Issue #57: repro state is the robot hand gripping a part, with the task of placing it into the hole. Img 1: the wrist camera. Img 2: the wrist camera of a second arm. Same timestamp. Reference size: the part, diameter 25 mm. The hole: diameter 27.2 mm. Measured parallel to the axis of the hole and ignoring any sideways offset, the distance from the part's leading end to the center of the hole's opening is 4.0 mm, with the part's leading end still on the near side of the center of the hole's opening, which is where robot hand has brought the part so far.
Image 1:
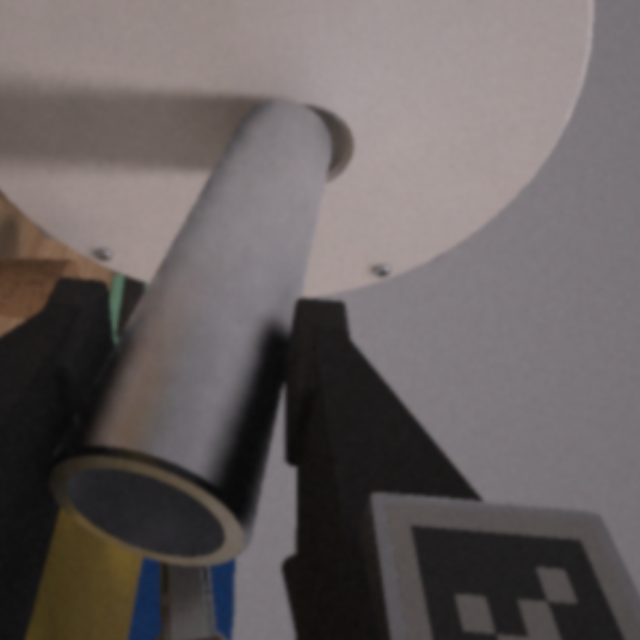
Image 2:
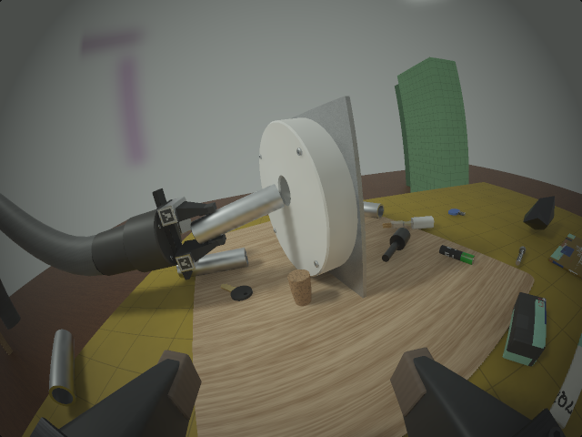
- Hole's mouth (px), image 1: [296, 151]
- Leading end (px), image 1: [282, 146]
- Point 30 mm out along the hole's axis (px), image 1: [300, 237]
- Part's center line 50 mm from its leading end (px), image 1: [234, 274]
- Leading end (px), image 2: [279, 195]
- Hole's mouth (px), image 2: [284, 190]
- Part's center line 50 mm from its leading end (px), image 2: [233, 215]
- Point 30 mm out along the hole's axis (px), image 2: [254, 198]
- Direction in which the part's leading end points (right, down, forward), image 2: [0.91, -0.41, 0.07]
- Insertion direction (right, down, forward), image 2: [0.90, -0.27, 0.33]
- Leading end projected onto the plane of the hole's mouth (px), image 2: [283, 194]
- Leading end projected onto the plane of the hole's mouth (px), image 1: [282, 136]

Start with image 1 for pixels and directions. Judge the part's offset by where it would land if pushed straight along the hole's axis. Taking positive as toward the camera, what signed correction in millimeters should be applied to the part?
-5.3 mm

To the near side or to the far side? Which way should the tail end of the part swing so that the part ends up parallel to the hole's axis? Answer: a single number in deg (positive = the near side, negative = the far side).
-14

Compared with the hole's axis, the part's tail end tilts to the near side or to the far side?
Near side

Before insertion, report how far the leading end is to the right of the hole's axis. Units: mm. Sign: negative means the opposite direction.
-3.5

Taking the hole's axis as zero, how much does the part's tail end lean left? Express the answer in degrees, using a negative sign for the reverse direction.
+10

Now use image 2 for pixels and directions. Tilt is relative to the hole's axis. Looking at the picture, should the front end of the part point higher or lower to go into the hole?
lower
